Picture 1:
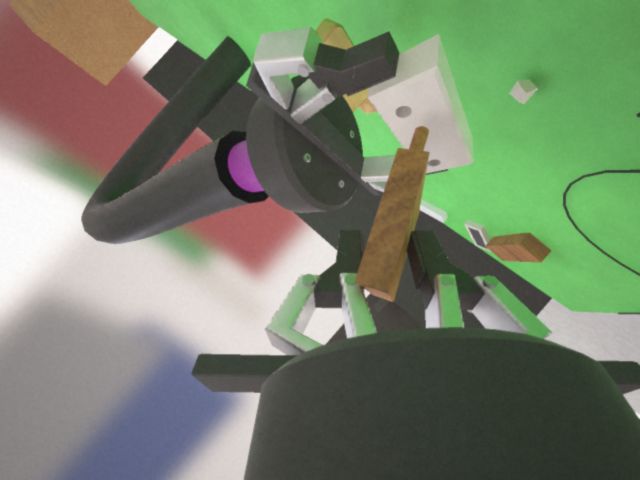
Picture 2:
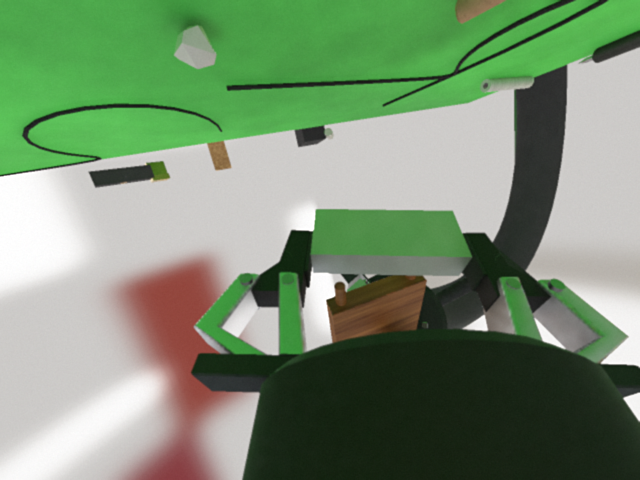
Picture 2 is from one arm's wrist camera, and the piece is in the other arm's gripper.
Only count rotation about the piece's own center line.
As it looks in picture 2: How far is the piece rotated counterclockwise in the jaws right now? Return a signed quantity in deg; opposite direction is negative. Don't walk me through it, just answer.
-14.5

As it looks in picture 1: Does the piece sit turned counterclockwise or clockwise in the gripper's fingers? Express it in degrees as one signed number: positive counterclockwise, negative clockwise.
14.5
